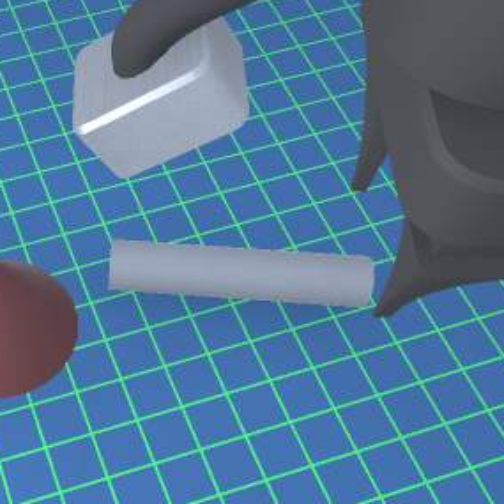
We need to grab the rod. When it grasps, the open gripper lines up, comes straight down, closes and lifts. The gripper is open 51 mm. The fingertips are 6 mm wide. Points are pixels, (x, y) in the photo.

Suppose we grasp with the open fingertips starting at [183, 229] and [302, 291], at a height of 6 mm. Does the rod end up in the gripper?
No.
